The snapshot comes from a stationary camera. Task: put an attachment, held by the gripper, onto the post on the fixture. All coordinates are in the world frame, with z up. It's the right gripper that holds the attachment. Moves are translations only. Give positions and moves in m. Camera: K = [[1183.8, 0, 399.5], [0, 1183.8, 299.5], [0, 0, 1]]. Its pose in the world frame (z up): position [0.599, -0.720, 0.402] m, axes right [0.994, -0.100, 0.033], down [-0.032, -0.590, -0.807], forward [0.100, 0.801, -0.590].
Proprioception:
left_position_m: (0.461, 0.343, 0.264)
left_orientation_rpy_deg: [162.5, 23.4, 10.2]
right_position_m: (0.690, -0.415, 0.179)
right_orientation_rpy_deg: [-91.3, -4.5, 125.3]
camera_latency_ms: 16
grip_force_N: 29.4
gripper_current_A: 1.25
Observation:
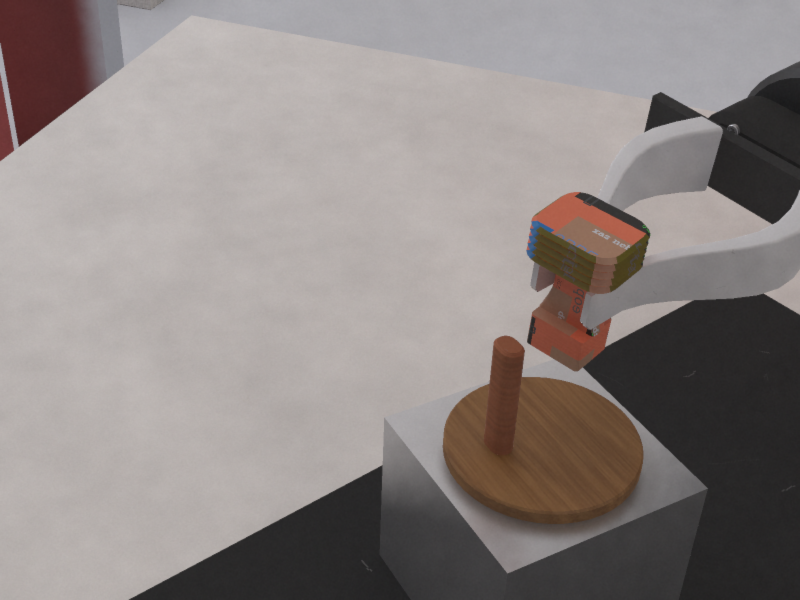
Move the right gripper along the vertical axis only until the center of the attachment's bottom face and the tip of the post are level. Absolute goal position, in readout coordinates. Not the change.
(0.690, -0.415, 0.167)
